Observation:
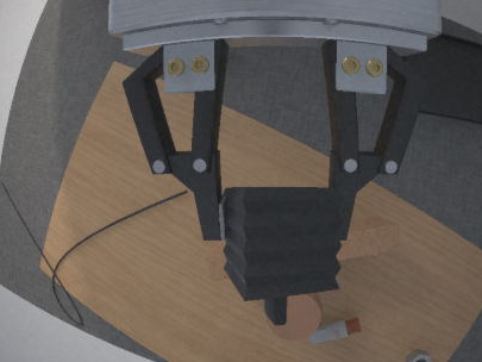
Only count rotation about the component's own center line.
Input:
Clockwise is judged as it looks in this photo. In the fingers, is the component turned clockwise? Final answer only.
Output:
no
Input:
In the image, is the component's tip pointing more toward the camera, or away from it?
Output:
away
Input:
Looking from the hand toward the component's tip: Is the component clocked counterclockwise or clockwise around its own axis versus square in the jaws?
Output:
counterclockwise
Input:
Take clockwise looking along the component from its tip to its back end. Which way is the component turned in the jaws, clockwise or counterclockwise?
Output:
clockwise
